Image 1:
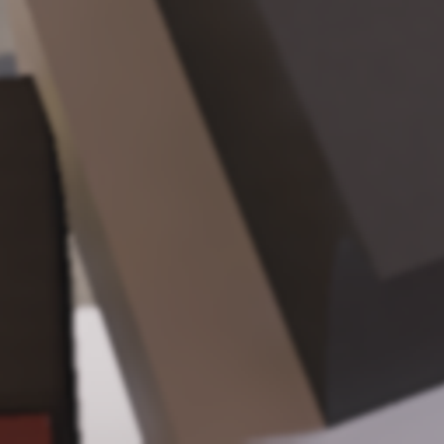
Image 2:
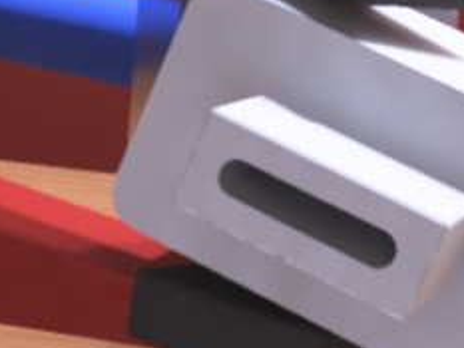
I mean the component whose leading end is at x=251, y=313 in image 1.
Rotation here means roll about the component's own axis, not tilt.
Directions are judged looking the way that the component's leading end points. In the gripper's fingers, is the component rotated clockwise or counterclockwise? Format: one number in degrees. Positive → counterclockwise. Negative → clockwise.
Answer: 15.0
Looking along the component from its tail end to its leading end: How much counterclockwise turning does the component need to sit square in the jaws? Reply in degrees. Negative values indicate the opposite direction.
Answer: -15.0
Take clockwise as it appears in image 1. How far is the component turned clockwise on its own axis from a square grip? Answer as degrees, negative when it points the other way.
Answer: -15.0
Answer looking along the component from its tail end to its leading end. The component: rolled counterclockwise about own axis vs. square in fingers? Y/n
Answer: Yes
